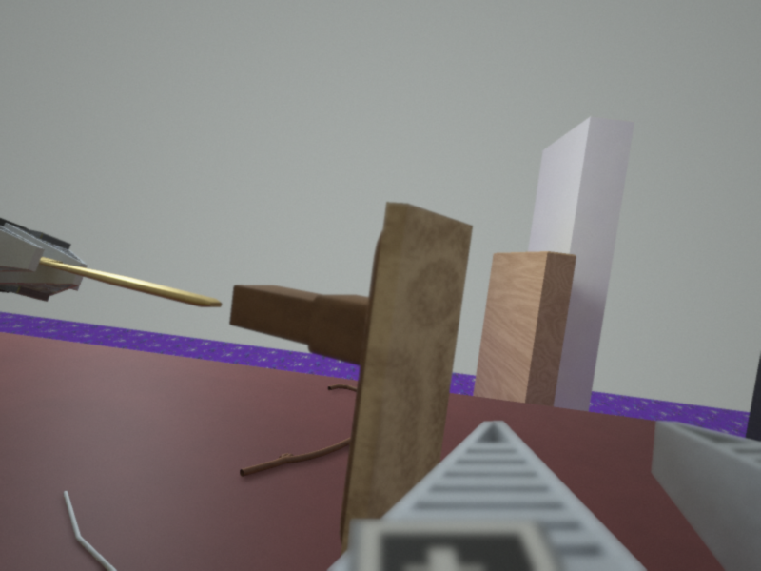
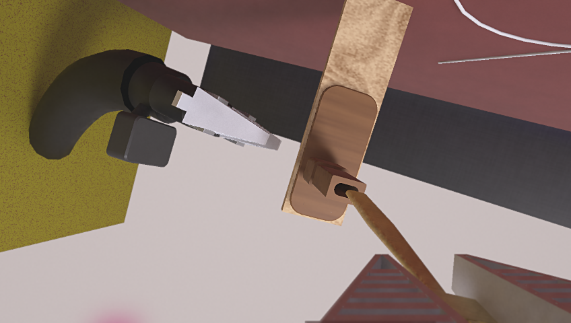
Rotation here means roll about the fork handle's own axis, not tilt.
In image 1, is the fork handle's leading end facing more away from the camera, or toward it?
toward
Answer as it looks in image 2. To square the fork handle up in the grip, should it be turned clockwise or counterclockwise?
counterclockwise
